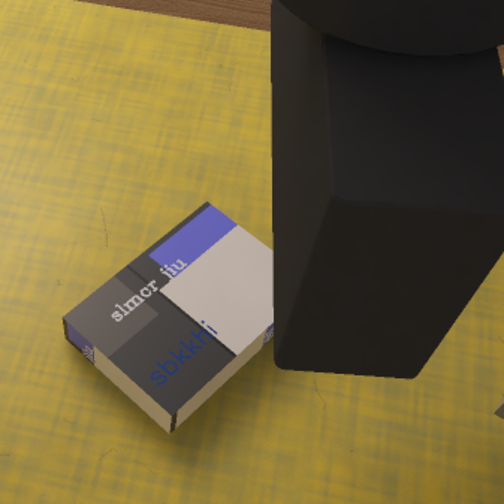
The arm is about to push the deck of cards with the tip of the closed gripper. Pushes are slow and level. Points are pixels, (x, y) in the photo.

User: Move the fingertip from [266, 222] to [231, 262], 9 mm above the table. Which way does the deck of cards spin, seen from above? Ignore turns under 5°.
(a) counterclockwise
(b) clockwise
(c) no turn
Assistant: c
